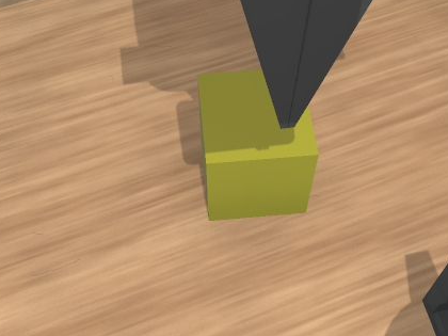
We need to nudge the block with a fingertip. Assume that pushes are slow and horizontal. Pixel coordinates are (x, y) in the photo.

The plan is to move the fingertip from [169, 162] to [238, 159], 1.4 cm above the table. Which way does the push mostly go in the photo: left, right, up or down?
right

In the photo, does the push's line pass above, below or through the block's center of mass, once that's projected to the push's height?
Through it

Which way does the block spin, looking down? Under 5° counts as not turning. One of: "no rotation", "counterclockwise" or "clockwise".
no rotation
